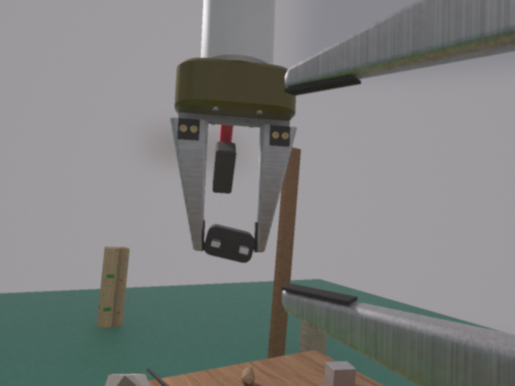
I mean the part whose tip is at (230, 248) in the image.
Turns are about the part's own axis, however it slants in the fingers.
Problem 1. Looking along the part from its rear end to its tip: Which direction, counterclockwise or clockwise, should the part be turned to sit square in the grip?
clockwise
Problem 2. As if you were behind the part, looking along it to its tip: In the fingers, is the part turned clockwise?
no
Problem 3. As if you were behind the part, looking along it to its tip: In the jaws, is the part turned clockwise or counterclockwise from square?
counterclockwise
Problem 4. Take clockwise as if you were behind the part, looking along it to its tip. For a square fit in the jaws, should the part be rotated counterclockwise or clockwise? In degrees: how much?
clockwise, 12°
